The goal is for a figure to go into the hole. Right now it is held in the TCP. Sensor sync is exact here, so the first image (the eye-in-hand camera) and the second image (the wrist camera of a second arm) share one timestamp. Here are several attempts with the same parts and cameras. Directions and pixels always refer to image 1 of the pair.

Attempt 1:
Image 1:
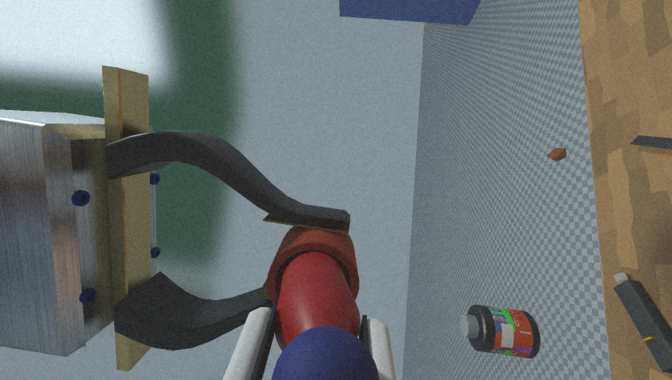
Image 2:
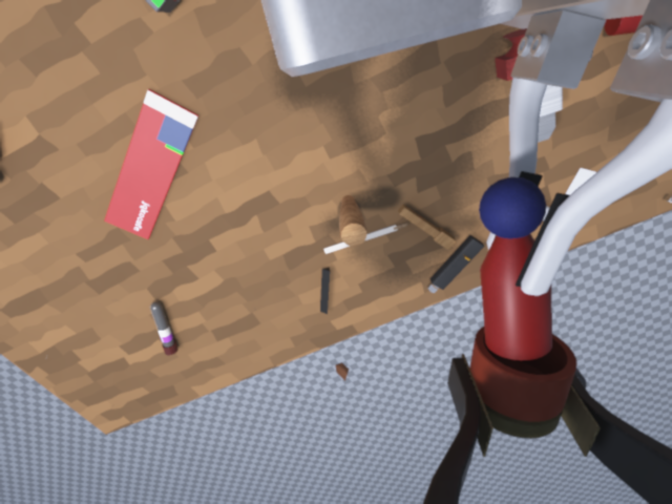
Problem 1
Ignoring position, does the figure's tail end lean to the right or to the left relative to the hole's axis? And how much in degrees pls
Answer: right, 5 deg
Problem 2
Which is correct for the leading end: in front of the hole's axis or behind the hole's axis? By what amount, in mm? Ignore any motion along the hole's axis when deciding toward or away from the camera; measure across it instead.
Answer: in front, 2.3 mm
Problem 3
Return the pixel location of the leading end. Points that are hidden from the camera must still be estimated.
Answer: (313, 281)
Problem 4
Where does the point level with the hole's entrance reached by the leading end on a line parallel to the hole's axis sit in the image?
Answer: (313, 278)
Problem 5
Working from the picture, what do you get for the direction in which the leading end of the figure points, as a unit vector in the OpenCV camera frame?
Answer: [-0.13, -0.06, 0.99]
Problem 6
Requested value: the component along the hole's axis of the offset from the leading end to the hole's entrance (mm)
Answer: 2.0 mm

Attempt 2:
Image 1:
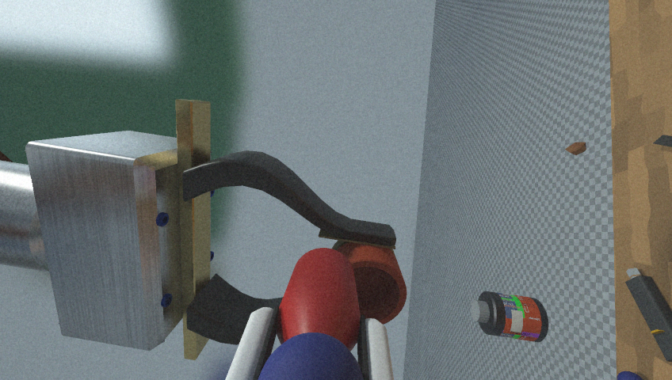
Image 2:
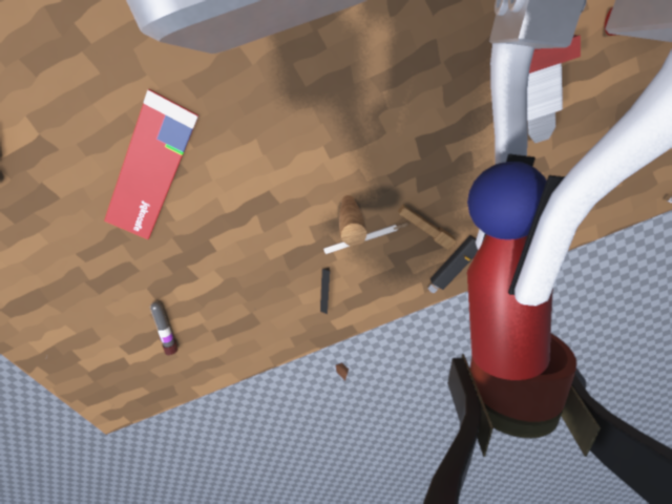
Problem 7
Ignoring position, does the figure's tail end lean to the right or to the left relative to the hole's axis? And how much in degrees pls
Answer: right, 1 deg
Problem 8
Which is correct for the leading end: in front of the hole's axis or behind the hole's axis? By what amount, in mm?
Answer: in front, 15.5 mm
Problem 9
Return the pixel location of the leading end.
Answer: (323, 276)
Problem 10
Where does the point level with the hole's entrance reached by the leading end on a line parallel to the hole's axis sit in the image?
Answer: (325, 258)
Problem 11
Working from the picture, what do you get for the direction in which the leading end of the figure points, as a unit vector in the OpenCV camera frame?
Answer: [0.00, -0.12, 0.99]
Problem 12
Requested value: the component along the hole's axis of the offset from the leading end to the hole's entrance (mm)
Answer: 10.7 mm

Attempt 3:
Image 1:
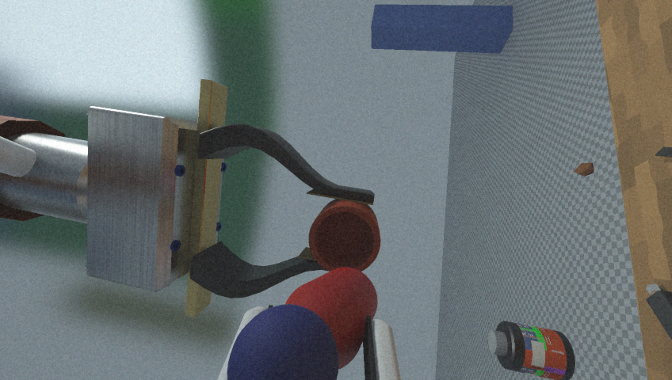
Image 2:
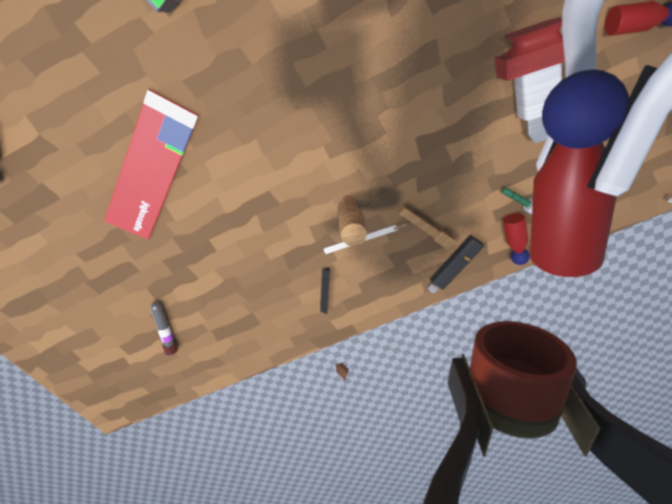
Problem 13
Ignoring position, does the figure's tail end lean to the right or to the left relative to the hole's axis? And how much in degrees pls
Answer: left, 12 deg
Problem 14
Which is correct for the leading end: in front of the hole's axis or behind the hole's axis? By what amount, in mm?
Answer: behind, 7.8 mm
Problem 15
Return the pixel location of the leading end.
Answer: (346, 298)
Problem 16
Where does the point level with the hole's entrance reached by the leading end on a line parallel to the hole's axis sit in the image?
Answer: (351, 261)
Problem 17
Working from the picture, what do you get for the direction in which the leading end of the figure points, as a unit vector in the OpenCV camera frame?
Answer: [0.26, 0.13, 0.96]
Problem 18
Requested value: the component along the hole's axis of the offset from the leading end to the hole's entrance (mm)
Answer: 29.4 mm
